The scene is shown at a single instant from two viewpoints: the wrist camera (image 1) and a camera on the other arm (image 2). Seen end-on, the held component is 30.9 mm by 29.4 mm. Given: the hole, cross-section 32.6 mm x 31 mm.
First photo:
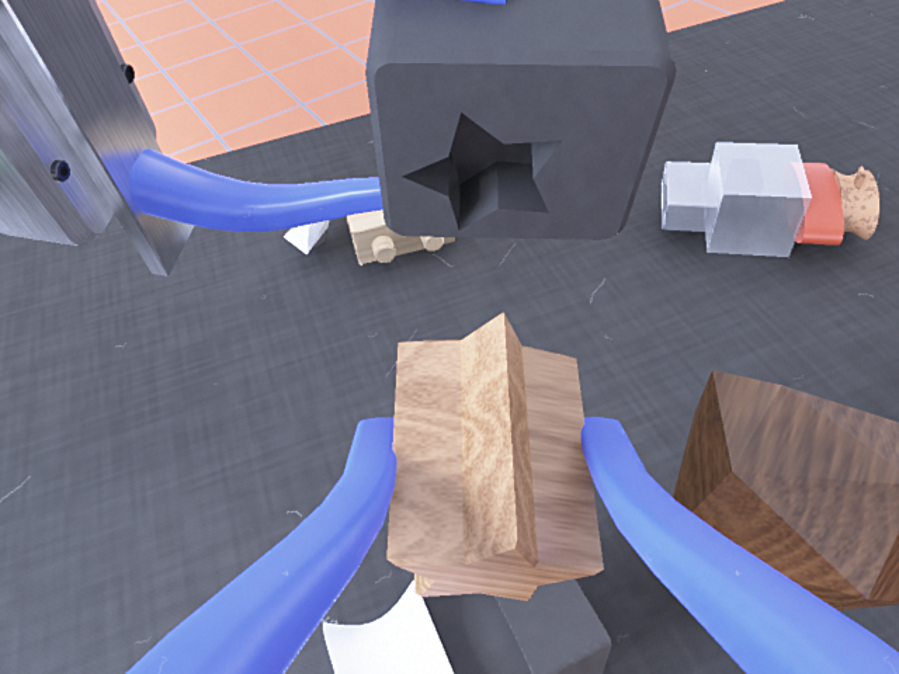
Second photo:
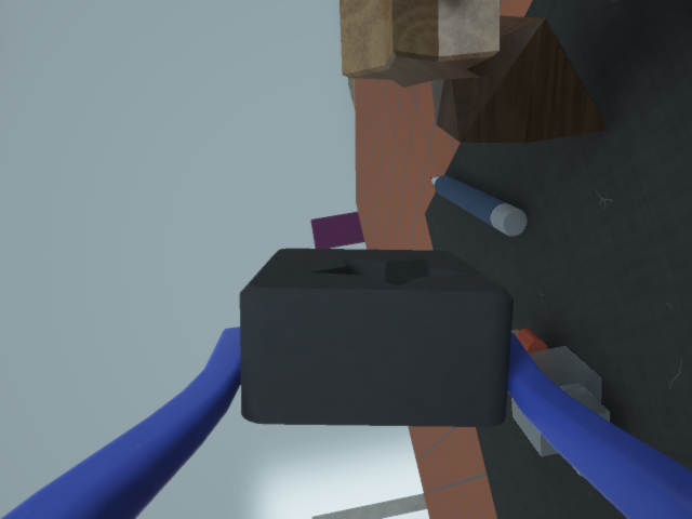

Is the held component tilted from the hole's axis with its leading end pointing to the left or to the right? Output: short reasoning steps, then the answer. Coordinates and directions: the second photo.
Leading end at (423, 72)
10 mm back along its center line: (422, 19)
If it were straight, that would be at (425, 18)
The difference has a component of 3.0 px to the left
At about 5.21 px/mm, that's 3.0 / 5.21 = 0.6 mm
Its tail end leans asin(0.6 / 10) = 3° that way, so its leading end points to the right
Final answer: right

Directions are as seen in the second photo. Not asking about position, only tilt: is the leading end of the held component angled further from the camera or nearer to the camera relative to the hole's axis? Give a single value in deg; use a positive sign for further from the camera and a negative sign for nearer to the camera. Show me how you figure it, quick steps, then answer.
If it were straight, the held component would be seen about 101° from end-on
It's seen about 102° from end-on
Its tail end leans 102 - 101 = 1° further from the camera, so its leading end points nearer to the camera
Final answer: -1

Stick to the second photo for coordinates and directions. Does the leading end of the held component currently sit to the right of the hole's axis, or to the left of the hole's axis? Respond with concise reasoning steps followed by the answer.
Leading end at (423, 72), hole at (389, 269)
Gap along the axis ≈ 39.4 mm
Pushed straight in, it lands at (416, 269)
Its miss has a component of 26.5 px to the right
Scale that way ≈ 4.83 px/mm
Offset = 26.5 / 4.83 = 5.5 mm
Final answer: right

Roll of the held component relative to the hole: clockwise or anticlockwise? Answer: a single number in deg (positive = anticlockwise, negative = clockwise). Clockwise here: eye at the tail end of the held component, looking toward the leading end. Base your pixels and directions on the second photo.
-27
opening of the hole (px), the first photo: (486, 178)
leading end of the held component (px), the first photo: (482, 362)
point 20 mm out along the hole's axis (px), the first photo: (486, 256)
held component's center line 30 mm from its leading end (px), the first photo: (488, 531)
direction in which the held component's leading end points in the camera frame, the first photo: [0.00, -0.82, 0.57]
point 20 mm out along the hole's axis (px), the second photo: (392, 172)
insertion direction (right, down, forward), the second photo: [-0.02, 0.99, 0.15]
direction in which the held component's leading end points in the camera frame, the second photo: [0.04, 0.99, 0.12]
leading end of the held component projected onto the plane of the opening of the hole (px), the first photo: (482, 197)

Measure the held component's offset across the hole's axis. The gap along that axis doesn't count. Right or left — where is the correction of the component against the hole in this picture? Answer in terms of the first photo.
Right

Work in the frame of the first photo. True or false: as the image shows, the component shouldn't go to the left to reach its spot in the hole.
True

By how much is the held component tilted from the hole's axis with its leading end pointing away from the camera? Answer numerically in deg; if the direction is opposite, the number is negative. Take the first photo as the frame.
3

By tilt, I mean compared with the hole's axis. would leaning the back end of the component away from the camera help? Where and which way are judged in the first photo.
yes

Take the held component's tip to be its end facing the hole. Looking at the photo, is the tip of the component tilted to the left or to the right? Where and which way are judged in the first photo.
To the left.

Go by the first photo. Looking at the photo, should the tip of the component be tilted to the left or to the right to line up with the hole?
To the right.
